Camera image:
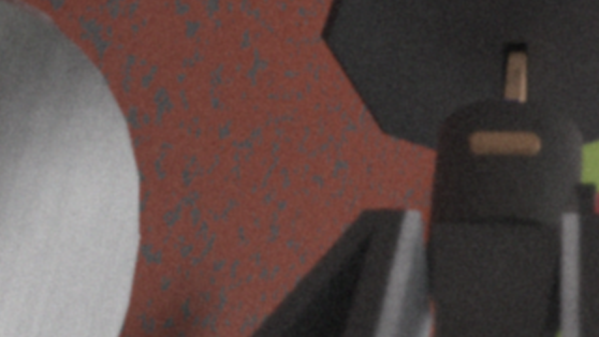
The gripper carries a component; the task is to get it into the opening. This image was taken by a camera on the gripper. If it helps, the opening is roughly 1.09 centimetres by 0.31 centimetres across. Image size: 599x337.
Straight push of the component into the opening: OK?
Yes. It's lined up and straight, so slide it straight in.

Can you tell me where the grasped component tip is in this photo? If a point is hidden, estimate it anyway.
[518, 84]

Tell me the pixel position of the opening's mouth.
[515, 79]

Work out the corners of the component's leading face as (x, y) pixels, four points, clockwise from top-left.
[510, 53], [524, 53], [525, 114], [511, 114]

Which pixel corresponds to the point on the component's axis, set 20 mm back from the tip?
[506, 201]

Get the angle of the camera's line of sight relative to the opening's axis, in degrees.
35

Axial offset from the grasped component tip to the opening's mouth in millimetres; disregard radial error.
0.6 mm

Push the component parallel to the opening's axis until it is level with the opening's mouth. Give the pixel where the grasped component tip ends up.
[518, 81]
